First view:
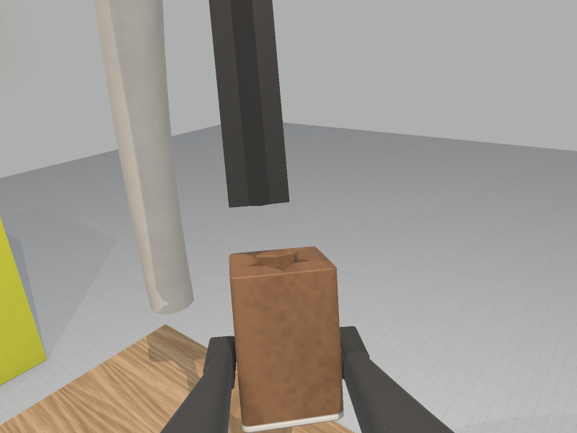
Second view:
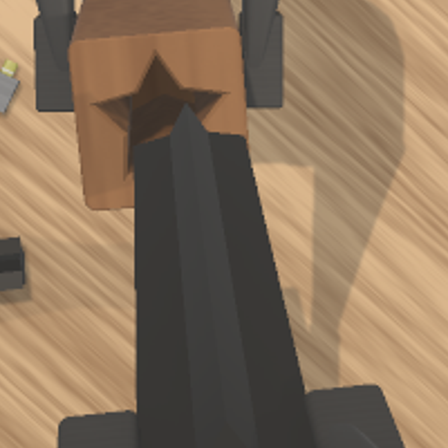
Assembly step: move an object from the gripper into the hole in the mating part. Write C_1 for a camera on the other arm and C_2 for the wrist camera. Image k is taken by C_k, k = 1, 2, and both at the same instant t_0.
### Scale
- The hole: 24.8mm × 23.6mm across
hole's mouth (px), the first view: (278, 259)
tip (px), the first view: (258, 204)
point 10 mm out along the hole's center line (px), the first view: (276, 231)
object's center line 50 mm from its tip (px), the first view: (245, 53)
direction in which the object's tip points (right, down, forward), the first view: [0.09, 0.99, 0.08]
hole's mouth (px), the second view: (161, 120)
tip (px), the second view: (190, 157)
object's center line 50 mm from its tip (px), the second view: (206, 283)
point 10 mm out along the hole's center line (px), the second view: (161, 135)
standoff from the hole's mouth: 19.2 mm
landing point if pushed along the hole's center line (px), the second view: (188, 127)
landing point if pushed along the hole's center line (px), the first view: (262, 260)

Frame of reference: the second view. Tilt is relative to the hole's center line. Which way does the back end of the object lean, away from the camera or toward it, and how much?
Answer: Away from the camera, 4 degrees.

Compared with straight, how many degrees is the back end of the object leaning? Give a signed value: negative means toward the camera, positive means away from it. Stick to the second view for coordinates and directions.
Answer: +4°

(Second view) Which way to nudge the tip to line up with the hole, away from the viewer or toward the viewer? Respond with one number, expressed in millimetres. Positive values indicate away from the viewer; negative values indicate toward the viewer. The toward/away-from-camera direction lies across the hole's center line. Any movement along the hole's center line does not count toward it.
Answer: -1.5

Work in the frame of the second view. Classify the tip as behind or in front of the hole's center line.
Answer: behind

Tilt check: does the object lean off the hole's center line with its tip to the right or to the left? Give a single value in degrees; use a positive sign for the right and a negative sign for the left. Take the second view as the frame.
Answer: -1

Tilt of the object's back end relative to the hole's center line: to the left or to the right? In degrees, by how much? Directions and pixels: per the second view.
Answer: right, 1 degree

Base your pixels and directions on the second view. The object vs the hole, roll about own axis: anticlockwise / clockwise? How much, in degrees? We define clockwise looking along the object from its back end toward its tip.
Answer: 0 degrees
